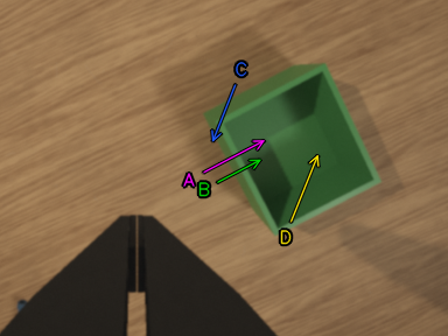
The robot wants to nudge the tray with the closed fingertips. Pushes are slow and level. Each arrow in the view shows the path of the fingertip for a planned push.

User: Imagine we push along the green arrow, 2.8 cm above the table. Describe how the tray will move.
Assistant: It slides along with almost no turn.
